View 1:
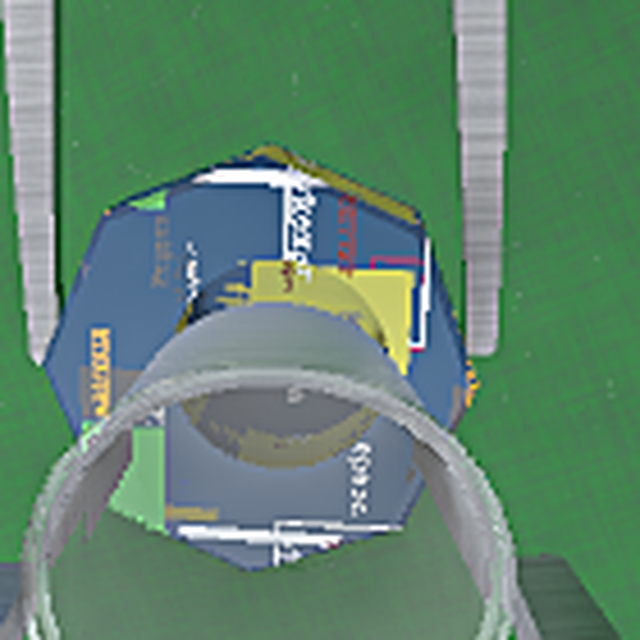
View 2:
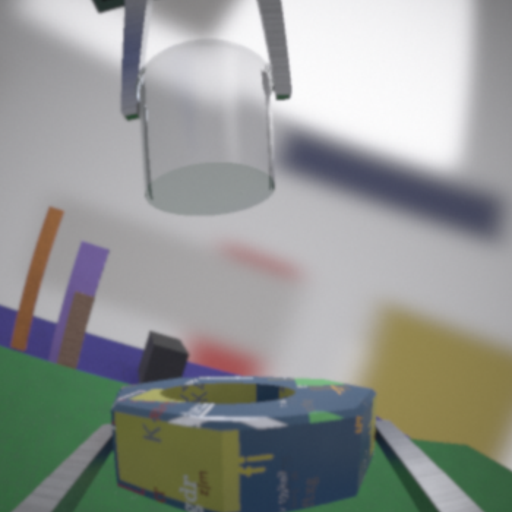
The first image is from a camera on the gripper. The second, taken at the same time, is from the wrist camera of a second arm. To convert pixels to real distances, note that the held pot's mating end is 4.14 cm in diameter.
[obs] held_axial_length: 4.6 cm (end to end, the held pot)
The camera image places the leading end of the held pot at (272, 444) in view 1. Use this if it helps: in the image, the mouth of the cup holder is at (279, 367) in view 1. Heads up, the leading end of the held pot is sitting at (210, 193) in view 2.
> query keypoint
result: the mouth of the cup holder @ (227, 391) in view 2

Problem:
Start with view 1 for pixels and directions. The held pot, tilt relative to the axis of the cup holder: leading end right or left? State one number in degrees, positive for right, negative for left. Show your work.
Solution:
Leading end at (272, 444)
30 mm back along its center line: (269, 538)
If it were straight, that would be at (248, 540)
The difference has a component of 20.5 px right
At about 8.76 px/mm, that's 20.5 / 8.76 = 2.3 mm
Its back end leans asin(2.3 / 30) = 4° that way, so its leading end points left
Final answer: -4

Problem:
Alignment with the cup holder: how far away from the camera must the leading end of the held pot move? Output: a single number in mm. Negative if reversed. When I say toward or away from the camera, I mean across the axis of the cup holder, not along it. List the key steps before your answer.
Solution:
View 1: leading end at (272, 444), cup holder at (279, 367)
View 2: leading end at (210, 193), cup holder at (227, 391)
Let g be the gap along the axis, d the offset away from view 1's camera, and s the offset to the right in view 1
s ≈ 2.4 mm
In view 1 it looks 10.7 mm out along the axis: 0.31 g + 0.95 d - 0.02 s = 10.7
In view 2 it looks 61.0 mm out along the axis: 0.99 g + 0.14 d + 0.06 s = 61.0
Solving: g = 62.8 mm, d = -9.2 mm
Final answer: 9.2

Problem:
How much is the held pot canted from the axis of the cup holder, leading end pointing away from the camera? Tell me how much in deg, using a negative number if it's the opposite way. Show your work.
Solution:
Leading end at (272, 444)
30 mm back along its center line: (269, 538)
If it were straight, that would be at (248, 540)
The difference has a component of 7.3 px closer to the camera
At about 7.68 px/mm, that's 7.3 / 7.68 = 1.0 mm
Its back end leans asin(1.0 / 30) = 2° that way, so its leading end points farther from the camera
Final answer: 2
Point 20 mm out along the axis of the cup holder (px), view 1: (269, 400)
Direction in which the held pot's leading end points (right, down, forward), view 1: [0.01, -0.18, 0.98]
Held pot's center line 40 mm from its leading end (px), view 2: (205, 98)
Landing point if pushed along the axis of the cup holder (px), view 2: (208, 395)
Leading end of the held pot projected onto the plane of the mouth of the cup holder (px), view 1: (303, 325)
